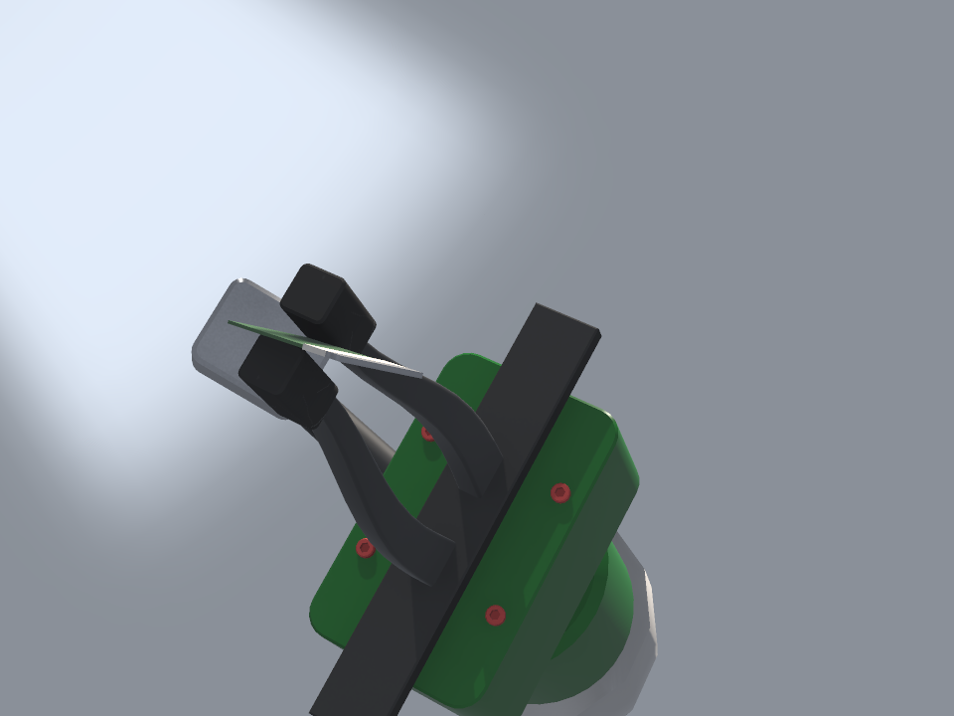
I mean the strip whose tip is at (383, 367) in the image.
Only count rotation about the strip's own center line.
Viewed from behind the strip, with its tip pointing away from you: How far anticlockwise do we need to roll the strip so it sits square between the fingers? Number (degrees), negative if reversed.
+20.7
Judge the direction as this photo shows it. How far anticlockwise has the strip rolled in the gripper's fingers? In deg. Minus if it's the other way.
+20.7
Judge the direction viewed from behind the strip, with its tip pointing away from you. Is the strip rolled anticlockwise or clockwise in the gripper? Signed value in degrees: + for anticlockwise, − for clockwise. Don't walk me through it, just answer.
-20.7
